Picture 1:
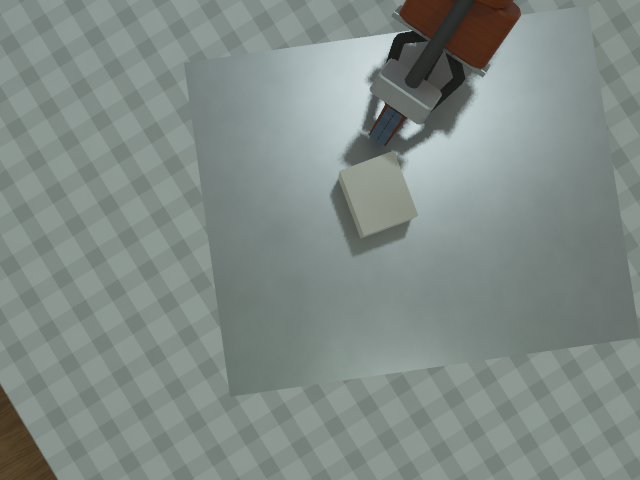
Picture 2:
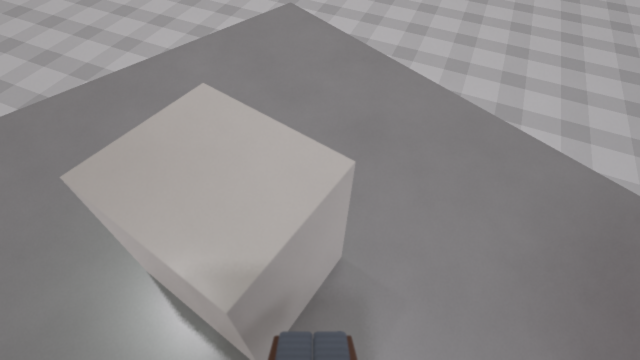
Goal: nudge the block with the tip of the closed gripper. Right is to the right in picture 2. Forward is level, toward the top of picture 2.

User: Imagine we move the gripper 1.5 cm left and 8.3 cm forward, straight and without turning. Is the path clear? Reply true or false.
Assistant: false
